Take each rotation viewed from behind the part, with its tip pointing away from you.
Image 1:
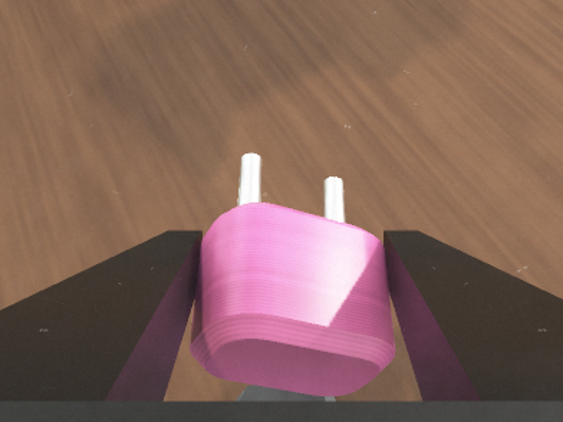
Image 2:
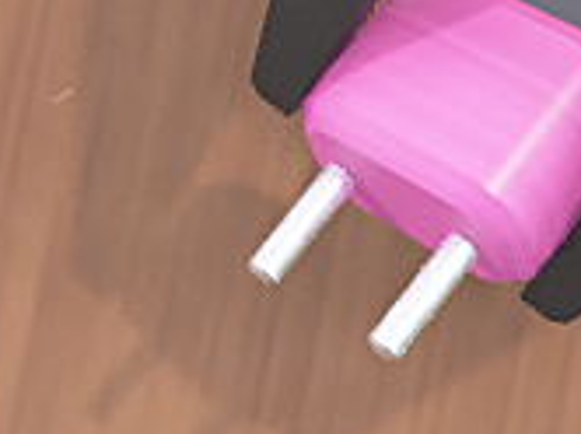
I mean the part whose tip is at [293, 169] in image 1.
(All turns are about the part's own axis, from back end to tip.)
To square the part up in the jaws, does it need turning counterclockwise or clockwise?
Counterclockwise
